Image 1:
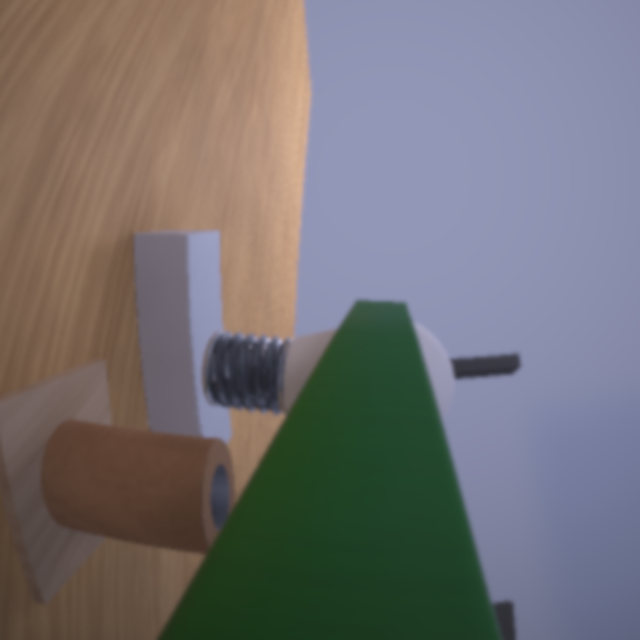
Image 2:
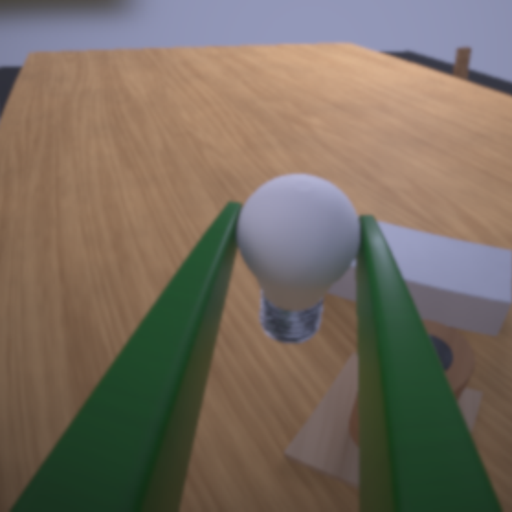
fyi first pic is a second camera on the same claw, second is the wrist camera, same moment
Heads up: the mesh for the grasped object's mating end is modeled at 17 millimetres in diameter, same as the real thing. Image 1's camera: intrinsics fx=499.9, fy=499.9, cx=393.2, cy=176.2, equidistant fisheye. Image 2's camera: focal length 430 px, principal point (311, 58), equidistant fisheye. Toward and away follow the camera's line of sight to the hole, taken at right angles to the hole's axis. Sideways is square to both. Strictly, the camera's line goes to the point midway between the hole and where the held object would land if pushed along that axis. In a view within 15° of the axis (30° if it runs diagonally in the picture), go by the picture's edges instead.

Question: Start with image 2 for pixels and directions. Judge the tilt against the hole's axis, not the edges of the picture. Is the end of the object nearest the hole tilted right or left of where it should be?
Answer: left

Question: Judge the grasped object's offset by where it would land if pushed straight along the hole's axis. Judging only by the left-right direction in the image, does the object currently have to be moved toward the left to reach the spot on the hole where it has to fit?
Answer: No

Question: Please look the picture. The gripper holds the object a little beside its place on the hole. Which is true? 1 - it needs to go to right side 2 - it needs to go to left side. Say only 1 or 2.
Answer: 1

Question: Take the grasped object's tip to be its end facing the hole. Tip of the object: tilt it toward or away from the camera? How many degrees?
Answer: Toward, 6°
